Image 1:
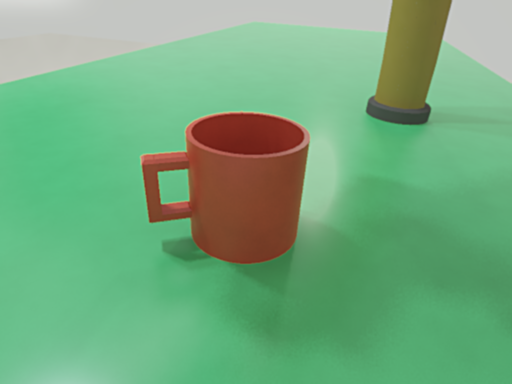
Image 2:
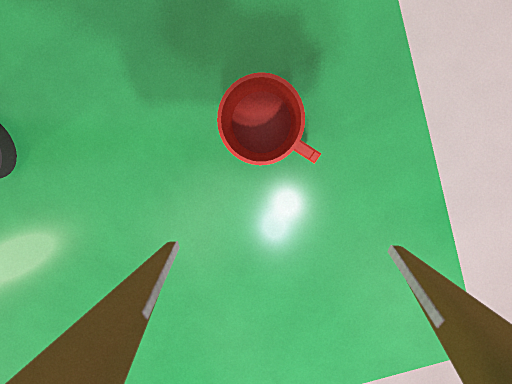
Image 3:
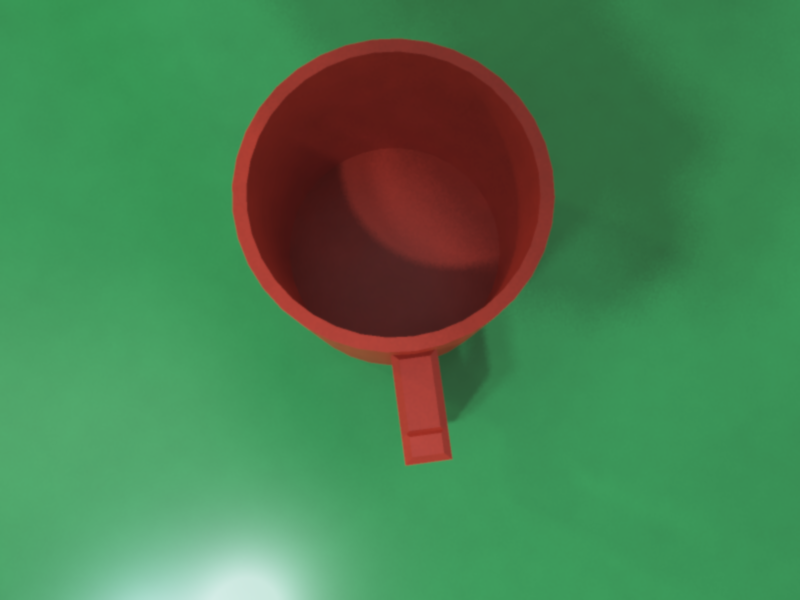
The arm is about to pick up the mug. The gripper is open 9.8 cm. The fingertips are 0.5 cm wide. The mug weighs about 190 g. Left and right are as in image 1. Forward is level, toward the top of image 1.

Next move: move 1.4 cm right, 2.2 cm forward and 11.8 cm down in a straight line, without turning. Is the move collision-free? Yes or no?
Yes
